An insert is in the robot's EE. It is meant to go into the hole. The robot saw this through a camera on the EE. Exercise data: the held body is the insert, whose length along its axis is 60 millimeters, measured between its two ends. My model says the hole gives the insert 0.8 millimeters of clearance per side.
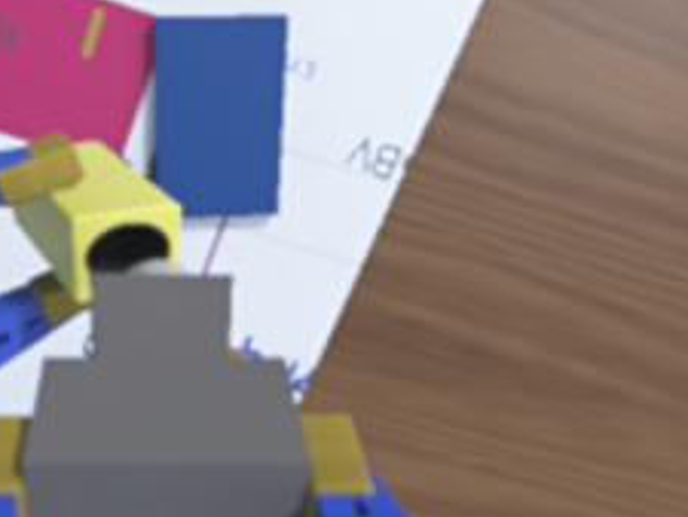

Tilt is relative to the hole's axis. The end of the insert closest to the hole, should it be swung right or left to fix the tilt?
It should be swung left.
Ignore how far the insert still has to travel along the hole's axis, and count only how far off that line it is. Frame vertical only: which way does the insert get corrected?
Toward the top
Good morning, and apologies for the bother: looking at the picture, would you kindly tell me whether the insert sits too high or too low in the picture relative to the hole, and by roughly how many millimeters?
Too low, by 2.8 mm
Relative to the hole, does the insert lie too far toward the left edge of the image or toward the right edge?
It lies too far toward the right edge.
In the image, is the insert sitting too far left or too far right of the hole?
Right
